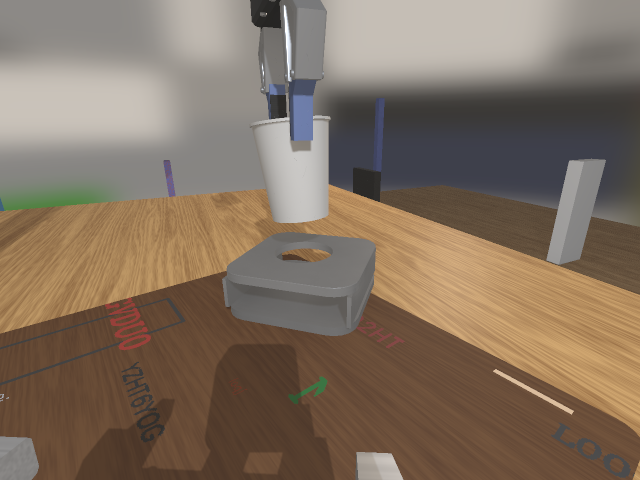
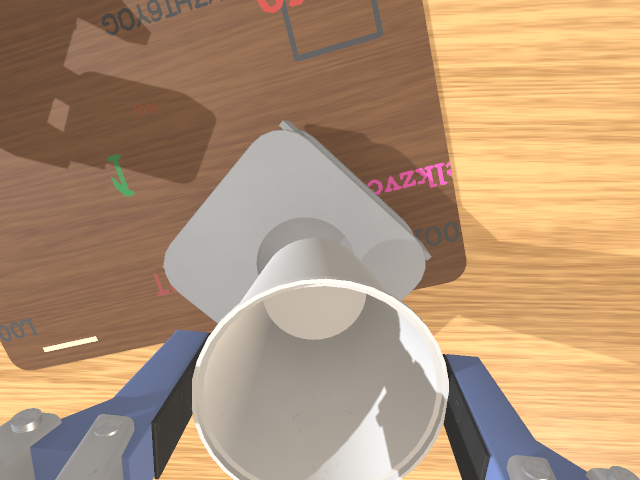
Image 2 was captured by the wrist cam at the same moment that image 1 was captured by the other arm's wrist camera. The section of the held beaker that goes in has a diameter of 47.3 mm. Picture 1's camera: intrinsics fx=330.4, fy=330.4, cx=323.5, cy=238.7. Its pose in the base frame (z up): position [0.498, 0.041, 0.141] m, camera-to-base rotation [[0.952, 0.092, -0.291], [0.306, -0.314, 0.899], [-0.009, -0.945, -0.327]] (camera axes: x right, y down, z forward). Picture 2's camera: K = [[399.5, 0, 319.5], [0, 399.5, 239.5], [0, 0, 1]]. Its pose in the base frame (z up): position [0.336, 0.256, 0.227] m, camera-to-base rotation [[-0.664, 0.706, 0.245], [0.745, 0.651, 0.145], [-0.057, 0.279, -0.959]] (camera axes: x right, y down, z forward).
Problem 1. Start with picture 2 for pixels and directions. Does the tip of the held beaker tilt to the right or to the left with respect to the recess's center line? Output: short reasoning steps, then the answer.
Tip at [314, 290]
50 mm back along its center line: [318, 347]
If it were straight, that would be at [303, 354]
The difference has a component of 12.8 px to the right
At about 3.19 px/mm, that's 12.8 / 3.19 = 4.0 mm
Its back end leans asin(4.0 / 50) = 5° that way, so its tip points to the left
Answer: left
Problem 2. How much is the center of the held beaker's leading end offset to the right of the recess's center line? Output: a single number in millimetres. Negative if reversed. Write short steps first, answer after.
Tip at [314, 290], recess at [306, 266]
Gap along the axis ≈ 29.4 mm
Pushed straight in, it lands at [318, 267]
Its miss has a component of 12.6 px to the right
Scale that way ≈ 1.98 px/mm
Offset = 12.6 / 1.98 = 6.4 mm
Answer: 6.4
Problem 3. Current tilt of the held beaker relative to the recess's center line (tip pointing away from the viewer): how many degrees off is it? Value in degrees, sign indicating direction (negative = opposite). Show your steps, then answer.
If it were straight, the held beaker would be seen about 24° from end-on
It's seen about 21° from end-on
Its back end leans 24 - 21 = 3° toward the viewer, so its tip points away from the viewer
Answer: 3
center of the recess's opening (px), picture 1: [303, 251]
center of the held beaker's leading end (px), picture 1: [300, 216]
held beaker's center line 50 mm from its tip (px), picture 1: [294, 156]
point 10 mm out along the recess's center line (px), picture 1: [303, 240]
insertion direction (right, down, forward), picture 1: [0.01, 0.95, 0.33]
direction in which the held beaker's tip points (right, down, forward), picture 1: [0.09, 0.96, 0.26]
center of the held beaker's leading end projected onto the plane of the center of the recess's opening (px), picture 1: [301, 248]
